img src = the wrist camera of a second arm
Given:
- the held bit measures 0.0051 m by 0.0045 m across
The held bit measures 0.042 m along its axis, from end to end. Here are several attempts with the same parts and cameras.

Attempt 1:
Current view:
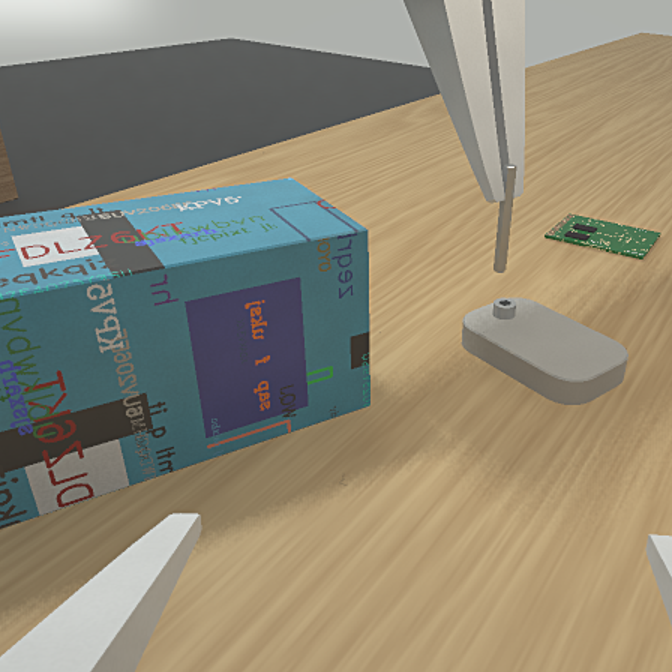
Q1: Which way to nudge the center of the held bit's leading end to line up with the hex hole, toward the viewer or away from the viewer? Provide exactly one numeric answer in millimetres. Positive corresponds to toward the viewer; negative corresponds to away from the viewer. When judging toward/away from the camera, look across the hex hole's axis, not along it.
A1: -2.7

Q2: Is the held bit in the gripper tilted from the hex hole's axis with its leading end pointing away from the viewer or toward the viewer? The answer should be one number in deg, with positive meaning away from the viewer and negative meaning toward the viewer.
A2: -1

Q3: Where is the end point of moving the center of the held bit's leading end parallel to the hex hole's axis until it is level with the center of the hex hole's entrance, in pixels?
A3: (496, 305)

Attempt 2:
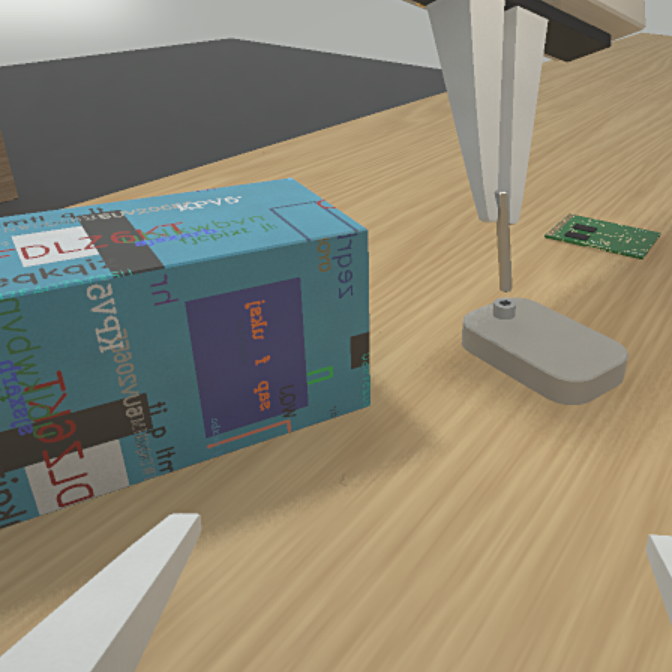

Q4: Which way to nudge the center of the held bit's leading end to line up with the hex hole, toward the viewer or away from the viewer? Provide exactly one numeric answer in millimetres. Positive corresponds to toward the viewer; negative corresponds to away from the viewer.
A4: -0.1

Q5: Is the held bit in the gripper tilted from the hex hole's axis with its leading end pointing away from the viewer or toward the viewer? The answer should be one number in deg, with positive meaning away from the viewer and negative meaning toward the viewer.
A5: +3

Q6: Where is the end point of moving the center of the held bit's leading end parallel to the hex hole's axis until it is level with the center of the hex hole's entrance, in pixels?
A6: (504, 303)

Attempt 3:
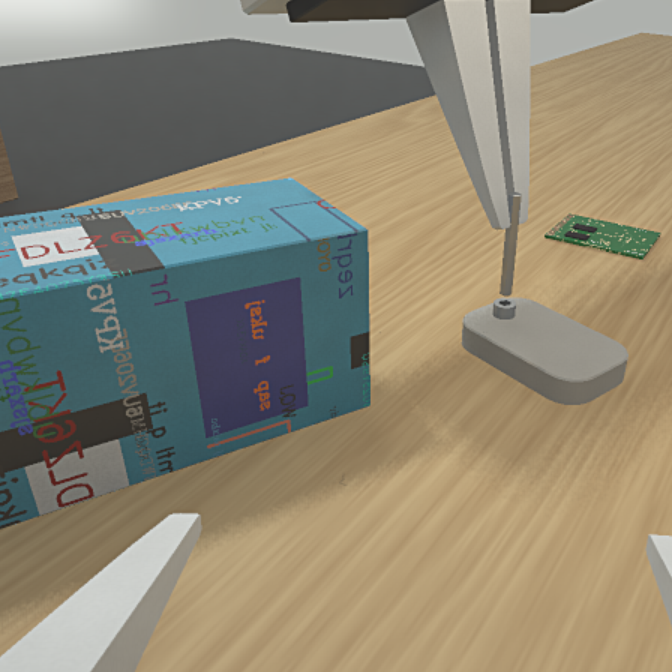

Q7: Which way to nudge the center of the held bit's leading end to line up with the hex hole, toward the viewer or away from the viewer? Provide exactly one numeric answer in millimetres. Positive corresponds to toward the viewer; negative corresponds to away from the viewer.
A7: 0.0

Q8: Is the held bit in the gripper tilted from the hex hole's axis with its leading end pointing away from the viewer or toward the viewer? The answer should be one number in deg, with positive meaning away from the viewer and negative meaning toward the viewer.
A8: 0

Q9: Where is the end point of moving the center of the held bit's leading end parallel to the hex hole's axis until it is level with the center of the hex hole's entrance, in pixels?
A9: (504, 302)

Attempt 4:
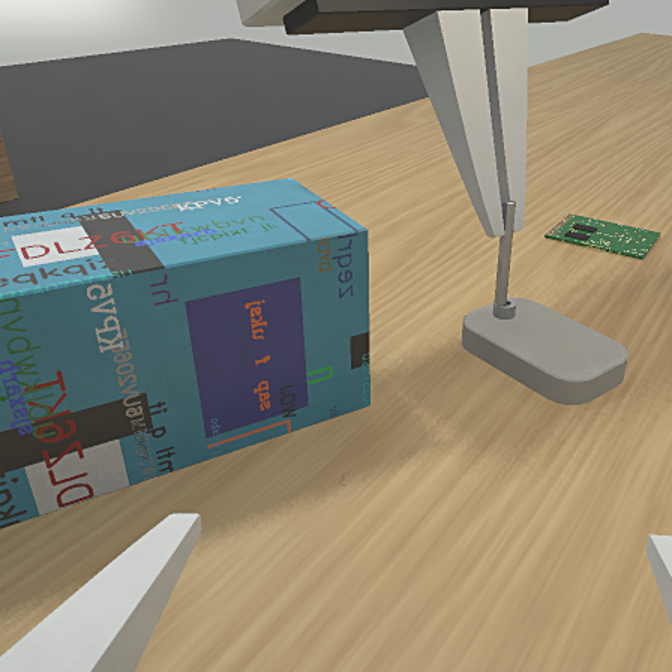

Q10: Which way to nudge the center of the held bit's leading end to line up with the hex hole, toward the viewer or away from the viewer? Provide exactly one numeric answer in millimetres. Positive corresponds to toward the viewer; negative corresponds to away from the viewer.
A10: -1.7

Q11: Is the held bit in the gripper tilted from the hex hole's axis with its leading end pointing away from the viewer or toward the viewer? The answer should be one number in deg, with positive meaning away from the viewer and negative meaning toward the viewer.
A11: -6

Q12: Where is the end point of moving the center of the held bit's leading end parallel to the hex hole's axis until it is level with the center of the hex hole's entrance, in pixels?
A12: (500, 304)

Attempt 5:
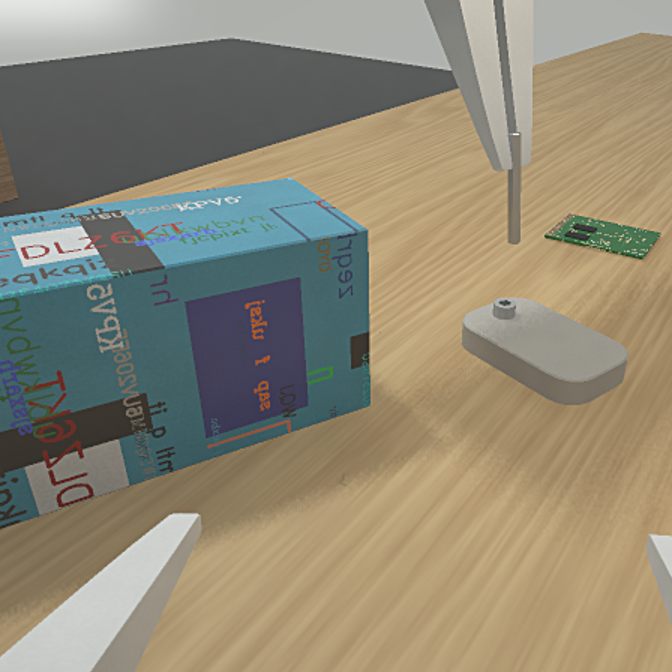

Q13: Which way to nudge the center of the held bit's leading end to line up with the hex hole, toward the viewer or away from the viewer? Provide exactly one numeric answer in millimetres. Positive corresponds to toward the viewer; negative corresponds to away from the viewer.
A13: -1.1

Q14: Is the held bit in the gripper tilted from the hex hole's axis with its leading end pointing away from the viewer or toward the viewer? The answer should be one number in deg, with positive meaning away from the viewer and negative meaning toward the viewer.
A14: -1

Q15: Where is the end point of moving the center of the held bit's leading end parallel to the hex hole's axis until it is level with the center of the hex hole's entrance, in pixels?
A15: (508, 304)

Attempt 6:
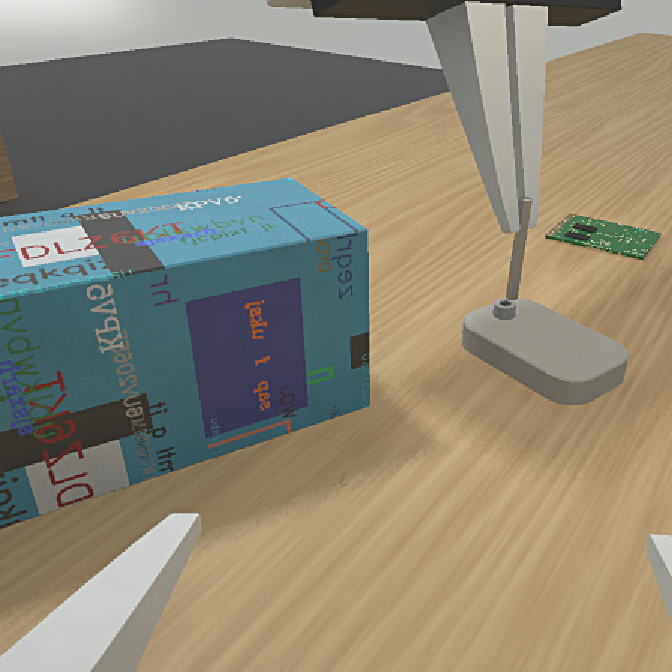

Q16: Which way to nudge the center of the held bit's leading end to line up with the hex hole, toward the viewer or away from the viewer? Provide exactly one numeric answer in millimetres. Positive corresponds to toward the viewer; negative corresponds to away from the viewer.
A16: +0.6

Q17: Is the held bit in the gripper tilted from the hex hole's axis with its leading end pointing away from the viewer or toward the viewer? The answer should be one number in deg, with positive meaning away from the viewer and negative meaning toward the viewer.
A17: -2

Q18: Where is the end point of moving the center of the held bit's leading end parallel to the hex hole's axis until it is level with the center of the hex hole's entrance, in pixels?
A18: (510, 302)

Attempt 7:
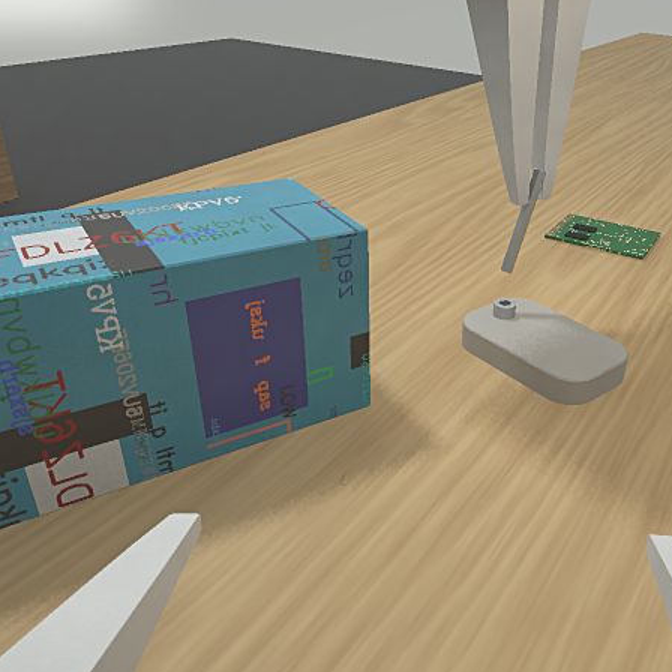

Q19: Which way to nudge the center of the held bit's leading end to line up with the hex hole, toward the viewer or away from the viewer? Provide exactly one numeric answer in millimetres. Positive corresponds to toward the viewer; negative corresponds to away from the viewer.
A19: +3.5

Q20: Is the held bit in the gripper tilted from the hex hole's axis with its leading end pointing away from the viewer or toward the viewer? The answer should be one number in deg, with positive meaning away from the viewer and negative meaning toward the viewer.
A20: -14

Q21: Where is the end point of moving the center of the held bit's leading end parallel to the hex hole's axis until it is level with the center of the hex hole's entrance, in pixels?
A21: (503, 299)
